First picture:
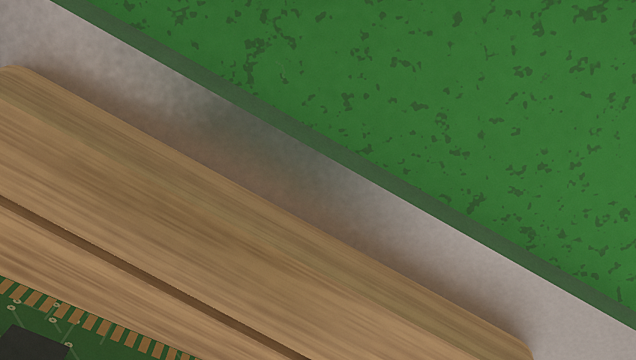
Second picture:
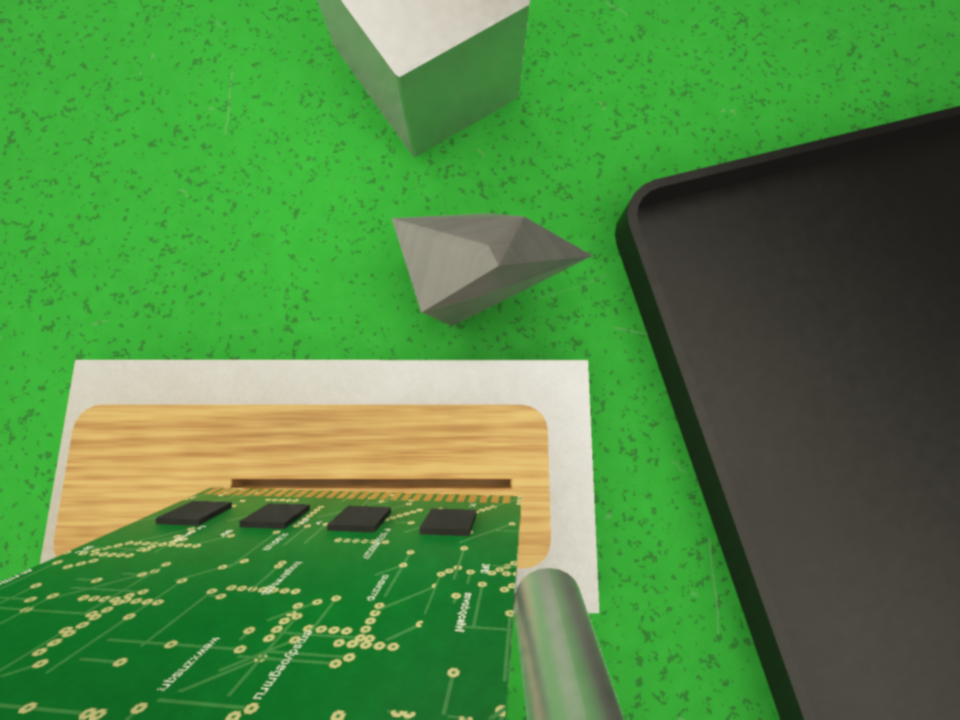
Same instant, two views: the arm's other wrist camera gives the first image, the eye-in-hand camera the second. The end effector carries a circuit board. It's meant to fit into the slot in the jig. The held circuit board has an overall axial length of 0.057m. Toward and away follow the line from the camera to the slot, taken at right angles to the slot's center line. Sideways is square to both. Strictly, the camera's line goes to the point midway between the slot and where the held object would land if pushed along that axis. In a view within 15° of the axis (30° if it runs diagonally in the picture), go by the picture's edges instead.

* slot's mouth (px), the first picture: (147, 279)
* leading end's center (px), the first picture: (104, 323)
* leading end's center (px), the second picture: (359, 495)
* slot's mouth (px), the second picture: (371, 483)
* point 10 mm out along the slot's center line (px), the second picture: (359, 487)
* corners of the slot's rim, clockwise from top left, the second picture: (234, 479), (508, 479), (508, 488), (233, 488)
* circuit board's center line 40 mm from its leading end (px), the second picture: (203, 633)
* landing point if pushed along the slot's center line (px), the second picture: (375, 489)
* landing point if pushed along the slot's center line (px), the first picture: (144, 271)
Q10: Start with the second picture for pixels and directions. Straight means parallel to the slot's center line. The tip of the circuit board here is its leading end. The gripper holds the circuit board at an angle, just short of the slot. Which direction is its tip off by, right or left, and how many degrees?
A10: Right, 7 degrees
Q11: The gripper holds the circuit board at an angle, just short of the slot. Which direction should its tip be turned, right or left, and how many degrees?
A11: Left, 7 degrees
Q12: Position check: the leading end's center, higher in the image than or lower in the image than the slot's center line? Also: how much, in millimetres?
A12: lower, 1.1 mm
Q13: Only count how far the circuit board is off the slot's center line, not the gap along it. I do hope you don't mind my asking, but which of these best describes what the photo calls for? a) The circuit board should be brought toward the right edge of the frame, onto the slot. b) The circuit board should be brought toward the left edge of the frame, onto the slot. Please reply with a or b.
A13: b
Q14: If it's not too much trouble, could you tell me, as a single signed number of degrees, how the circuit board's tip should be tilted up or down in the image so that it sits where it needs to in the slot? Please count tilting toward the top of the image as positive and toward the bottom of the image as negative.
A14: -13°
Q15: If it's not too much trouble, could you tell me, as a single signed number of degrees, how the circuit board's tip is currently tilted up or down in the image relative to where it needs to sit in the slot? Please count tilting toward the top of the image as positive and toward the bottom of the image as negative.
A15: +13°
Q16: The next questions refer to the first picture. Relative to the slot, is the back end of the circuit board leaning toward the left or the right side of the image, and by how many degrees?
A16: Toward the right side, 5 degrees
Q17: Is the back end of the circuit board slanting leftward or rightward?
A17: It slants rightward.
